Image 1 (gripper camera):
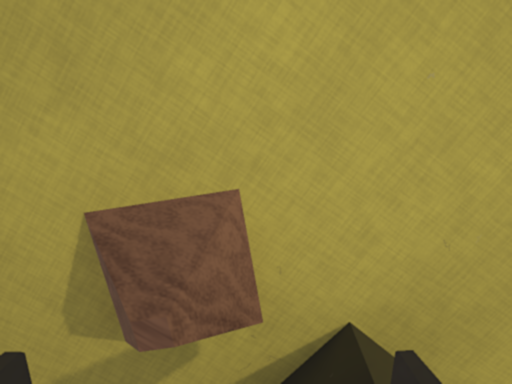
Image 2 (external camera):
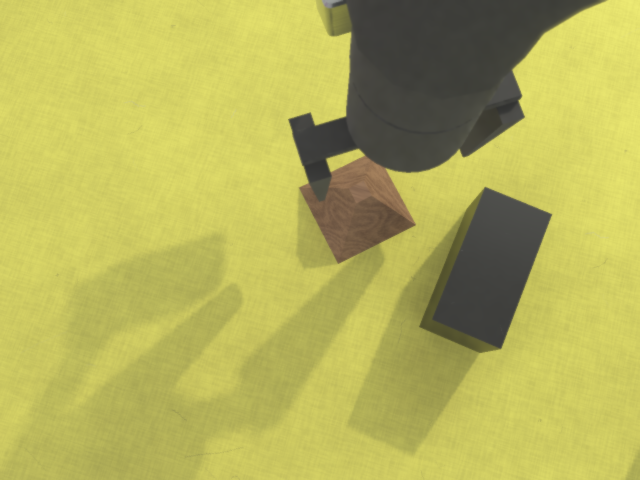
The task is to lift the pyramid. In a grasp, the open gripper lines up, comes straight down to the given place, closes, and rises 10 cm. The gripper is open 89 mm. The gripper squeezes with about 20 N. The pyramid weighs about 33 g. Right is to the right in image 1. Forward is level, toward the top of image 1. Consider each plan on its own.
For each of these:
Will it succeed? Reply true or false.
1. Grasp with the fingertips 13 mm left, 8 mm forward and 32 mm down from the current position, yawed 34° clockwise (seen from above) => false
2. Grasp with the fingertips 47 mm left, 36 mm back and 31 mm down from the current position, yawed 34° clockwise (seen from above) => false
